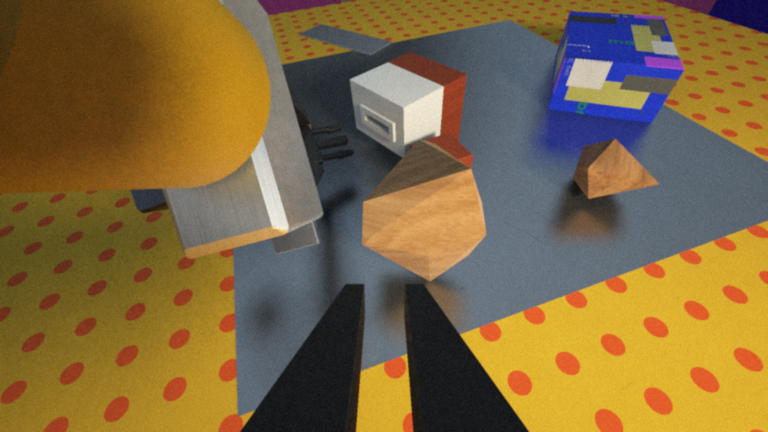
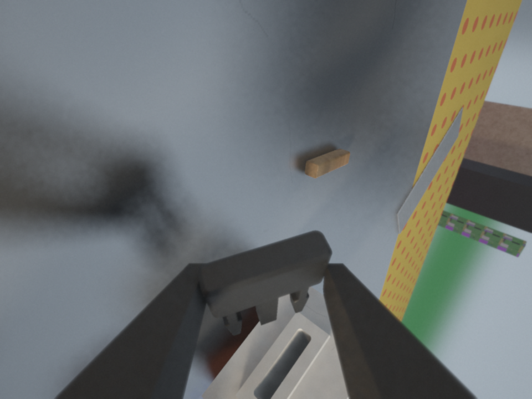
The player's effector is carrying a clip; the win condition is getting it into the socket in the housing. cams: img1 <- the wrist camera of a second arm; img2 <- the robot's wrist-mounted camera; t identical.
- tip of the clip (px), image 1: [346, 140]
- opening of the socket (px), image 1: [376, 123]
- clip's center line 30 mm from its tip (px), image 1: [310, 146]
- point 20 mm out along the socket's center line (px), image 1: [356, 134]
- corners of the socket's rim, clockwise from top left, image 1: [364, 112], [388, 127], [389, 134], [364, 120]
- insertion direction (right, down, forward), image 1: [0.75, -0.52, 0.41]
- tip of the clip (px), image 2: [266, 315]
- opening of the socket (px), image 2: [283, 364]
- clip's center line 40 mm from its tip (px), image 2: [266, 265]
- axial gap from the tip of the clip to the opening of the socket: 24 mm
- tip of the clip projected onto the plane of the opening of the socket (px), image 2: [282, 335]
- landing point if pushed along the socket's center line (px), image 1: [370, 127]

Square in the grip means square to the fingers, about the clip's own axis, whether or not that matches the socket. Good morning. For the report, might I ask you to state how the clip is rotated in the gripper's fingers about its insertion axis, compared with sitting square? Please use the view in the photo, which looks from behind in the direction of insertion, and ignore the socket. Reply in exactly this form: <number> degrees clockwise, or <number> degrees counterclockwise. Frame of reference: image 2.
19.1 degrees counterclockwise

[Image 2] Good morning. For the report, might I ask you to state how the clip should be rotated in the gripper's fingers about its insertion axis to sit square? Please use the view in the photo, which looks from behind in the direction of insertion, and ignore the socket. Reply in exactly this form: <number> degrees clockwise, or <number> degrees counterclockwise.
19.1 degrees clockwise

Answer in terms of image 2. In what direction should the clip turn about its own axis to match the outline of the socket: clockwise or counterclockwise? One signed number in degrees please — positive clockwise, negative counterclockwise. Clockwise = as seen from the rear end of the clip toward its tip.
-30.0

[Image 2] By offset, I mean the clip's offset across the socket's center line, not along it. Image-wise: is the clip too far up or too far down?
Too far up

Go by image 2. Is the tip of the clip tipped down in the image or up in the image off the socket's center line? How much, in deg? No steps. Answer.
up, 2.8°

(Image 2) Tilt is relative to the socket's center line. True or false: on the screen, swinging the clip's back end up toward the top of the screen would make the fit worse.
False

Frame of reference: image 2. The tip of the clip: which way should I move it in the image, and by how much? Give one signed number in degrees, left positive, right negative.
-15.8°

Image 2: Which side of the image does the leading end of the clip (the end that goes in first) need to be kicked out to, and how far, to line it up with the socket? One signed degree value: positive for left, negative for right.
-15.8°

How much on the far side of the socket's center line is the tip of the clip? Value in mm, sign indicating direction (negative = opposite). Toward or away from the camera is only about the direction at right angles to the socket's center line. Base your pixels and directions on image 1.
10

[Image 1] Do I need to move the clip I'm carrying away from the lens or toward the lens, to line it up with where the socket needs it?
I need to move it toward the lens.

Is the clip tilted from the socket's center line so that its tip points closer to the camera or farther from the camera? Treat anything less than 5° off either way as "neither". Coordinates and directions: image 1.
neither

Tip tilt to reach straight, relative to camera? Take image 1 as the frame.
2.1° toward the camera.
